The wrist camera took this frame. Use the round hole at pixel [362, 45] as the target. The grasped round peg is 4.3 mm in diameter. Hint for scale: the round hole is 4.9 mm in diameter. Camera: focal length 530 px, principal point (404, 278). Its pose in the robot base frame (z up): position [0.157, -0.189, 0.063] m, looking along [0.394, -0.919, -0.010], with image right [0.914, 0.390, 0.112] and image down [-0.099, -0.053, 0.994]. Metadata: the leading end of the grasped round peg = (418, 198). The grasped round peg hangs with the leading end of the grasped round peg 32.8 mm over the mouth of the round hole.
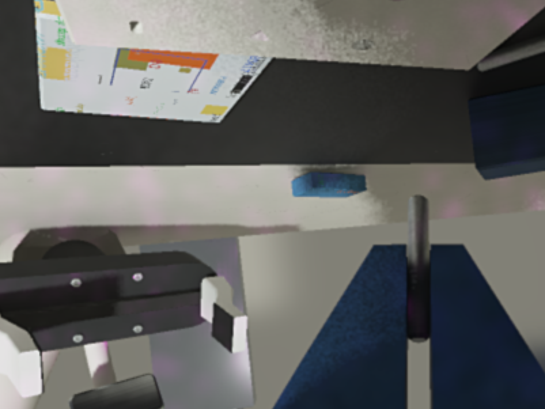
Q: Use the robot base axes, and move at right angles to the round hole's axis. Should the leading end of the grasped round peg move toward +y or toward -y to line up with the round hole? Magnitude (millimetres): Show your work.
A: Move to the right ≈ -7.9 mm, along [0.92, 0.40, 0.00]
Move further from the camera ≈ -1.6 mm, along [0.40, -0.92, 0.00]
y: -7.9 × 0.4 + -1.6 × -0.92 = -1.7 mm
Answer: 1.7 mm -y

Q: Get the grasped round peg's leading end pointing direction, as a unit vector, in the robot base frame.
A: [0.26, -0.34, -0.90]

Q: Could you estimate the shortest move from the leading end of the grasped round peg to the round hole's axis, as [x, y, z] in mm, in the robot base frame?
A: [-7.9, -1.7, 0.0]

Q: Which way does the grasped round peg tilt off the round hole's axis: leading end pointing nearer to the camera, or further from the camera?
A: Further

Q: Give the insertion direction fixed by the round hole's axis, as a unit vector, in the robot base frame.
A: [0.00, 0.00, -1.00]
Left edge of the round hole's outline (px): (351, 46)
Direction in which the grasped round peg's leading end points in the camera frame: [0.01, -0.91, 0.42]
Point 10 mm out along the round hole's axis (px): (368, 92)
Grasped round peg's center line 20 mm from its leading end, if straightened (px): (429, 293)
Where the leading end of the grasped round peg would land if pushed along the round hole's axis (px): (400, 44)
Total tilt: 25 deg
